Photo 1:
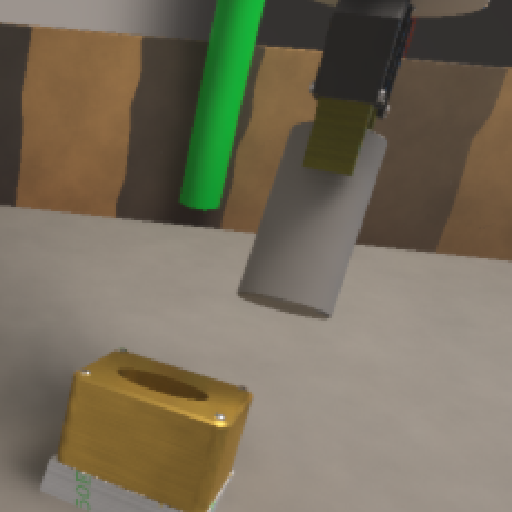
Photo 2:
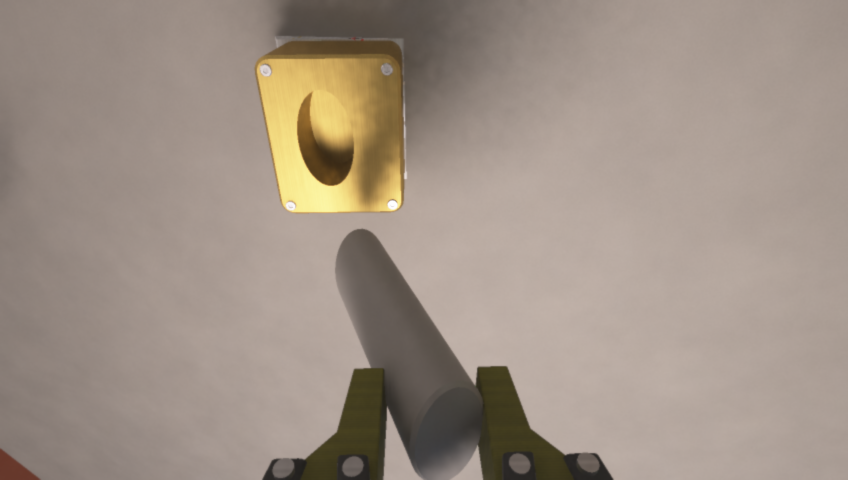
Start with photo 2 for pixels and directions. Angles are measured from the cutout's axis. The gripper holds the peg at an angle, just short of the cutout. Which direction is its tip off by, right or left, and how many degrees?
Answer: Left, 20 degrees
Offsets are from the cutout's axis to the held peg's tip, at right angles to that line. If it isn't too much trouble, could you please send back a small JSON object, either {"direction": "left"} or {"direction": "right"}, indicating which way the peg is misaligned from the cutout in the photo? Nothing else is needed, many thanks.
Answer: {"direction": "right"}
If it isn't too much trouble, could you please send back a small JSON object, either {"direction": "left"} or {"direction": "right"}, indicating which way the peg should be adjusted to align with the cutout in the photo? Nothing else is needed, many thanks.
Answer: {"direction": "left"}
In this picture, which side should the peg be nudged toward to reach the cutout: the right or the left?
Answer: It should be nudged toward the left.
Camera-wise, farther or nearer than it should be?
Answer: Farther
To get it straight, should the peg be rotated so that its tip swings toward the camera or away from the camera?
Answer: Toward the camera
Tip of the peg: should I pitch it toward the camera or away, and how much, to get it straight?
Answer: Toward, 9°
